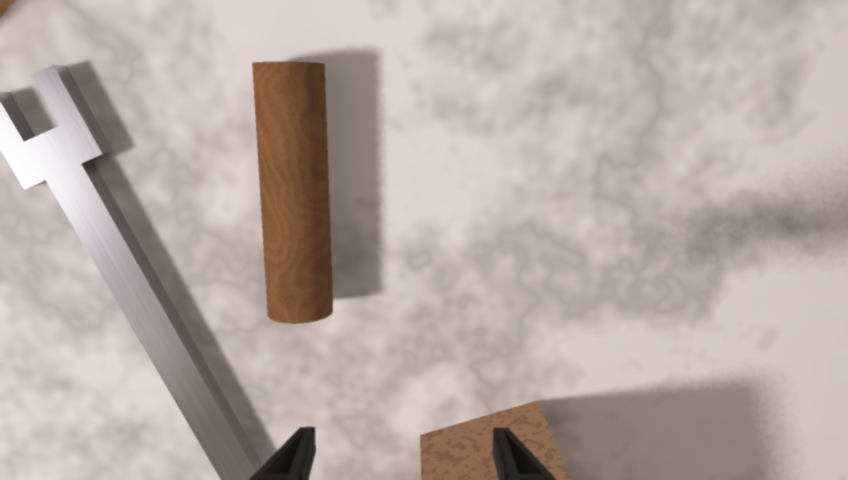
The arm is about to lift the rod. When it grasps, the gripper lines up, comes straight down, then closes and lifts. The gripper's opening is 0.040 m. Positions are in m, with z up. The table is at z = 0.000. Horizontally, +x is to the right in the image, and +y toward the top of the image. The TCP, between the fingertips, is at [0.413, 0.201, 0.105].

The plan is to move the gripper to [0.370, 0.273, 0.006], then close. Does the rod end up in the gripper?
Yes.

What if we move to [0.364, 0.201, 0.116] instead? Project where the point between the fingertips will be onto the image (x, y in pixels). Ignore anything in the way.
[167, 472]

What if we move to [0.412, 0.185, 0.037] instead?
[403, 370]

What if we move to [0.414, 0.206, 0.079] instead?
[408, 367]

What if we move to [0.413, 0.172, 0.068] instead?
[406, 455]
